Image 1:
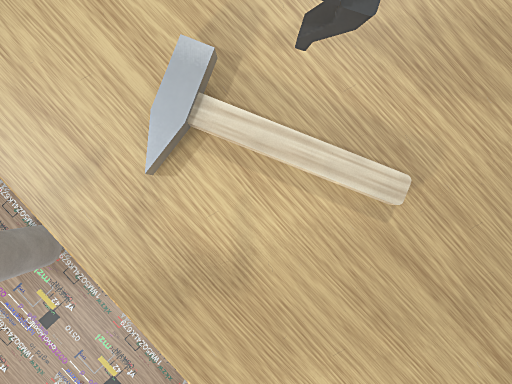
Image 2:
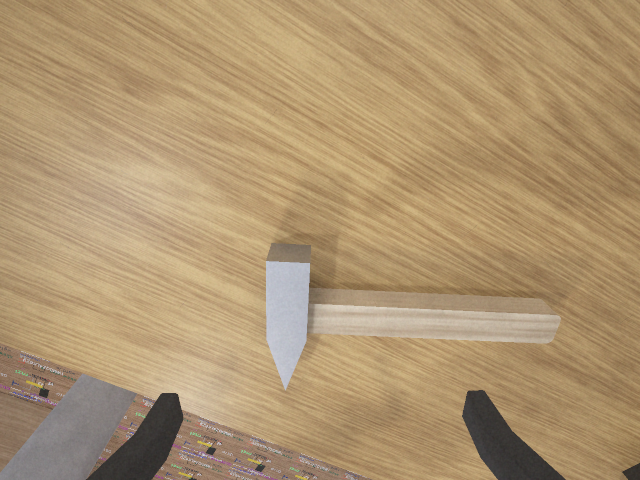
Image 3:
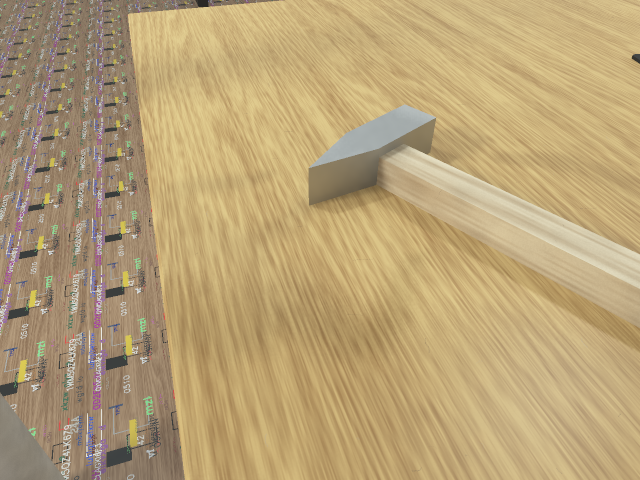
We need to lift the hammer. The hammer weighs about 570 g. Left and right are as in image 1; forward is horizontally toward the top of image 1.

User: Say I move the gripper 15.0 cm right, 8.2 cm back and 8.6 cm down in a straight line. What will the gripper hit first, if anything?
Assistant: Nothing
